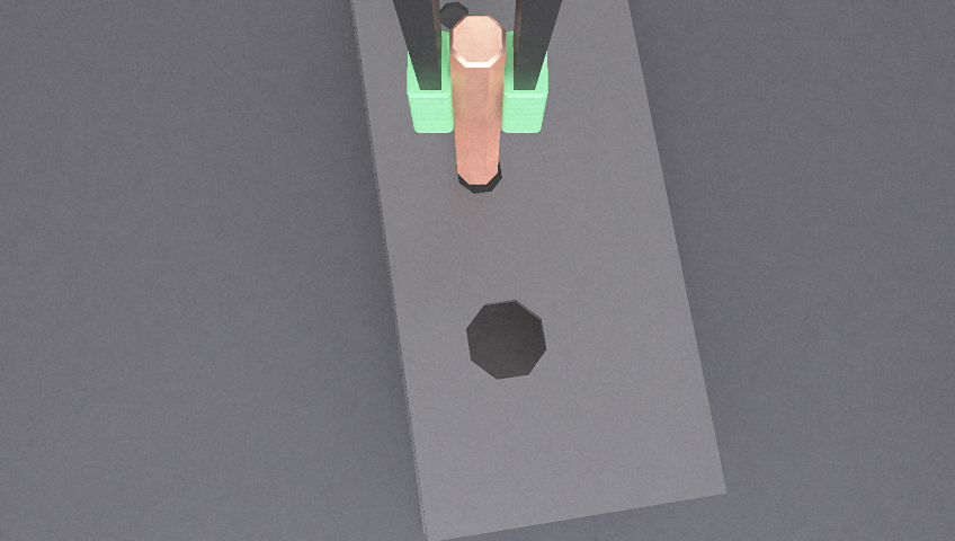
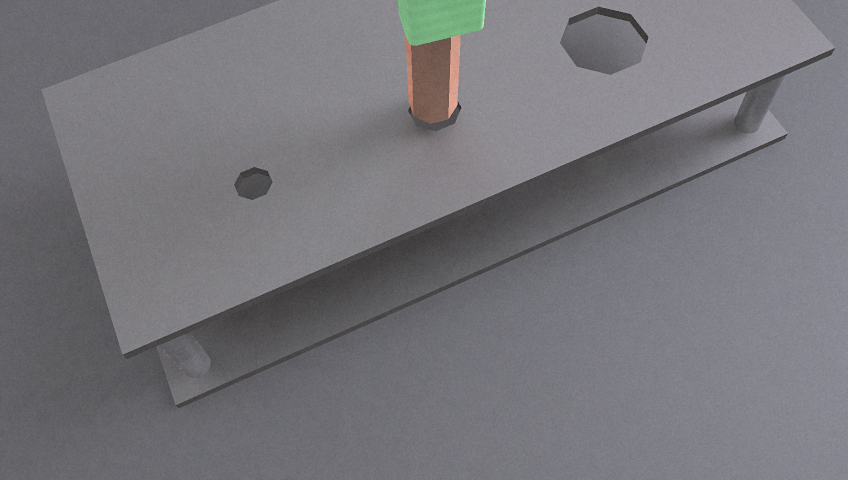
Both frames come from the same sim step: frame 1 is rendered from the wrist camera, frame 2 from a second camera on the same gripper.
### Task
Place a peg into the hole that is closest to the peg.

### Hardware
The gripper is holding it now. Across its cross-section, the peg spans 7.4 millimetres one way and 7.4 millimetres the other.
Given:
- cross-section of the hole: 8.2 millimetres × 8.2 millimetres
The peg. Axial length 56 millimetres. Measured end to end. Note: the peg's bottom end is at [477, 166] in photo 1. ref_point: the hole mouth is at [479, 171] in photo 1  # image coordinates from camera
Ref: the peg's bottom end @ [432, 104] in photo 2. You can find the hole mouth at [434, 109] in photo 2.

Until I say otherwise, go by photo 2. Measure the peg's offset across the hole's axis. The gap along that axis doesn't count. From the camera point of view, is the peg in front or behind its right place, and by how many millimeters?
In front, 0.6 mm

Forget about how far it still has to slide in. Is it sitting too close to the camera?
Yes

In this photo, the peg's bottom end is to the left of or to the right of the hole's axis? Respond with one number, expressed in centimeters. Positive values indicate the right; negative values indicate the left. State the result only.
-0.03

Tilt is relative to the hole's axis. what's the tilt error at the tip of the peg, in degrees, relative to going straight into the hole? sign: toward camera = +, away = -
-4°

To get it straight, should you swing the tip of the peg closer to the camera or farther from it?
closer

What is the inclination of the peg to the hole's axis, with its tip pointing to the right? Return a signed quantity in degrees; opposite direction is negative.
-3

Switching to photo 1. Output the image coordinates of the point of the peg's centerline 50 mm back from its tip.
[477, 57]

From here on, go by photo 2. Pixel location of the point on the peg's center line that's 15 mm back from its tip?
[432, 49]

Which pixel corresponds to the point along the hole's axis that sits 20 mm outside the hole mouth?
[428, 26]

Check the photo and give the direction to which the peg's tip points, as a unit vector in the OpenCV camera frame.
[0.01, 0.40, 0.92]

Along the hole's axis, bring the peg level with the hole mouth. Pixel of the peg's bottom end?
[433, 112]

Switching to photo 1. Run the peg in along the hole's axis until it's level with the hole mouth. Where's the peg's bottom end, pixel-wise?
[476, 169]
